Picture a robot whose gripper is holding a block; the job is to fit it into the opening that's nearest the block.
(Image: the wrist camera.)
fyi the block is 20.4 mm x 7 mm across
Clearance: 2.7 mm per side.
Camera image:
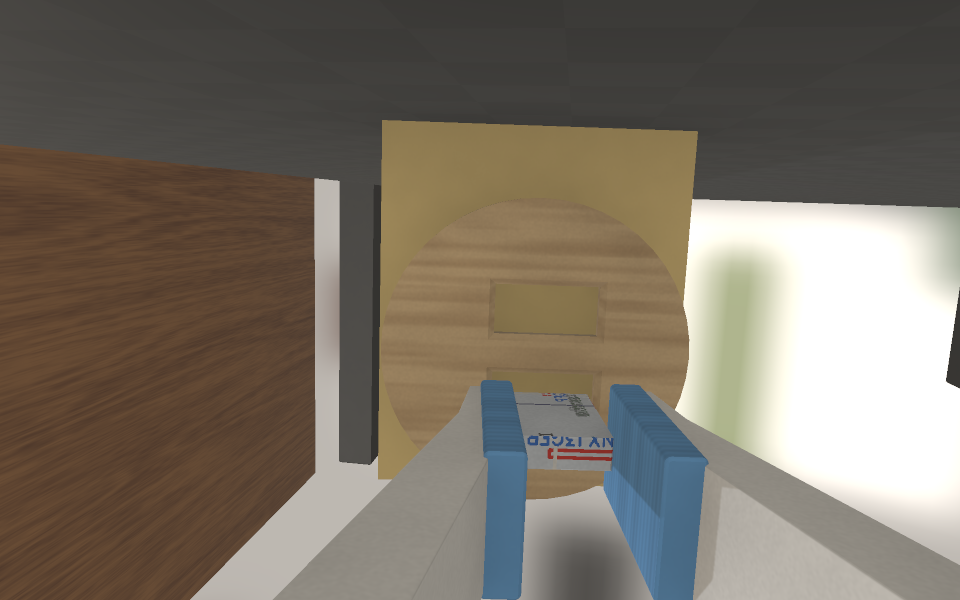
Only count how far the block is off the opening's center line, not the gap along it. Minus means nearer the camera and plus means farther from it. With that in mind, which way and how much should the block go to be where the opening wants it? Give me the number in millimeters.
-2 mm
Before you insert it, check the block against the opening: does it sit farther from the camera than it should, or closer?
Farther
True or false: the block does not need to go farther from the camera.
True
